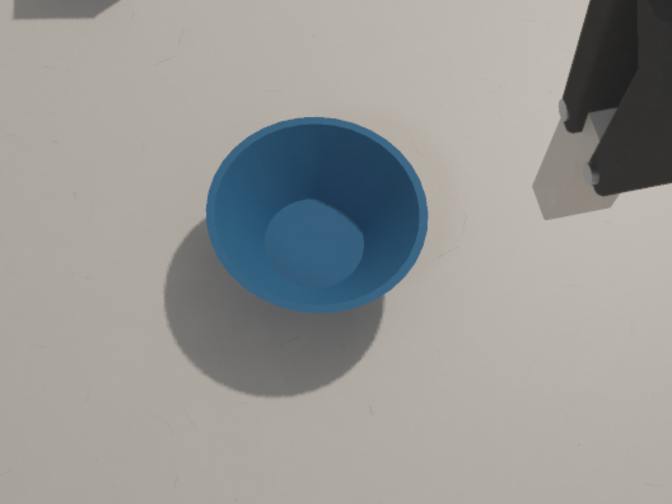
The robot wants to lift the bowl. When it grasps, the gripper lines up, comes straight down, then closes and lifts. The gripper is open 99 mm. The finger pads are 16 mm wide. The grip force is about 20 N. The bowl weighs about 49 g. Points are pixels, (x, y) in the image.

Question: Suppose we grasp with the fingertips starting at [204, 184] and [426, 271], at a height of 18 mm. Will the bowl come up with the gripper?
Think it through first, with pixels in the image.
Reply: Way in: clear.
The fingers overlap it by 15 mm from their tips.
Width at the pads: 88 mm
Once gripped, the pads press on it head-on.
Weight: about 49 g
Center of mass: [315, 231], 1 mm horizontally from the middle of where it's gripped
The pads can hold that.
Answer: Yes.
